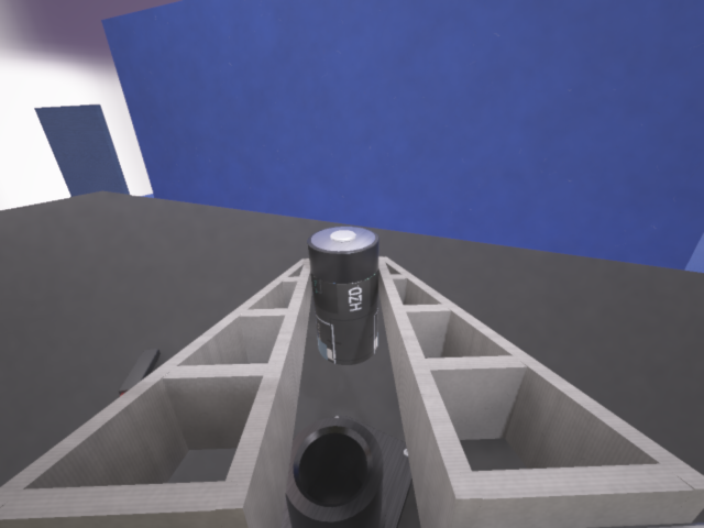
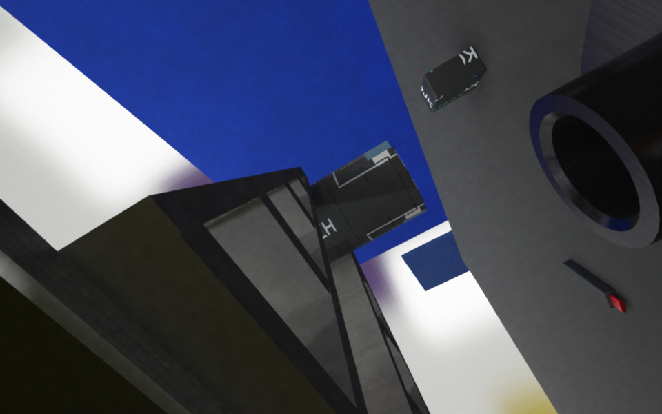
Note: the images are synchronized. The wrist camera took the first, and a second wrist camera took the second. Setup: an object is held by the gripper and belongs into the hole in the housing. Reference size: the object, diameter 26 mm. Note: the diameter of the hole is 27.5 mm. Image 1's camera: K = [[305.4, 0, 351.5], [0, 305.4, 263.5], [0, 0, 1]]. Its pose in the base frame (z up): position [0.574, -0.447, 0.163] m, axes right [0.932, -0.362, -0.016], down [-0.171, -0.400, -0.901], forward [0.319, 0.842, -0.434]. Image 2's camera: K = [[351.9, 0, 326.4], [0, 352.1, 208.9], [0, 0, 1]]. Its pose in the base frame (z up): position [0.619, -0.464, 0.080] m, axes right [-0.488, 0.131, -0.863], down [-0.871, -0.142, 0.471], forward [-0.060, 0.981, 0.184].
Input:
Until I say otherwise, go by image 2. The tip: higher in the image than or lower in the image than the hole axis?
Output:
higher
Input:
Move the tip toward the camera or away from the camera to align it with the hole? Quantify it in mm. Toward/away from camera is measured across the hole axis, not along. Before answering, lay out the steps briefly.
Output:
Image 2: tip at (406, 175), hole at (582, 171)
Image 1: tip at (348, 343), hole at (333, 461)
Let g be the gap along the axis, d the offset away from image 2's camera, and s the offset downward in image 2
s ≈ -21.0 mm
In image 2 it looks 39.2 mm out along the axis: 0.92 g + 0.4 d + 0.04 s = 39.2
In image 1 it looks 42.5 mm out along the axis: 0.52 g + 0.78 d - 0.35 s = 42.5
Solving: g = 33.7 mm, d = 22.6 mm
=> toward, 22.6 mm
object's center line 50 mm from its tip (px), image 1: (343, 237)
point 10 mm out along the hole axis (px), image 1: (332, 445)
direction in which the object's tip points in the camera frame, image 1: [0.03, 0.89, 0.45]
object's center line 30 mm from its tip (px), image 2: (327, 220)
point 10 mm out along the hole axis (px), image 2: (540, 192)
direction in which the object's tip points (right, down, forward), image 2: [0.85, -0.49, -0.17]
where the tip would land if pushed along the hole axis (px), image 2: (508, 120)
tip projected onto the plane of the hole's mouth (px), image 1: (349, 399)
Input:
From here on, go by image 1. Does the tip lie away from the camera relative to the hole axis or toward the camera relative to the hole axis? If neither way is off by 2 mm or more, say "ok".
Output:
away
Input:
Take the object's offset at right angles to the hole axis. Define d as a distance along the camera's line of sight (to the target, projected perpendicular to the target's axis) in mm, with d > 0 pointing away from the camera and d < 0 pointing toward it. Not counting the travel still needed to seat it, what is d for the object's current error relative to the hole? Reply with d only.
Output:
29.4
